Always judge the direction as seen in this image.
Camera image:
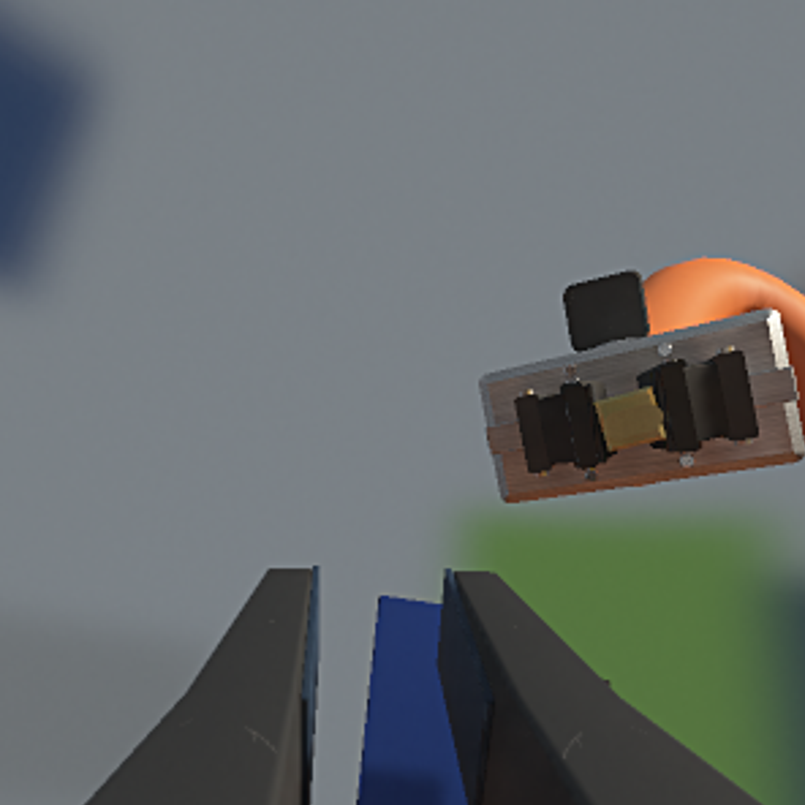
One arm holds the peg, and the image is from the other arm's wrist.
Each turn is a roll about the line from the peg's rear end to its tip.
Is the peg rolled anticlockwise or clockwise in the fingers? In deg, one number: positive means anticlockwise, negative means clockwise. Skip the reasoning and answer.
4.8
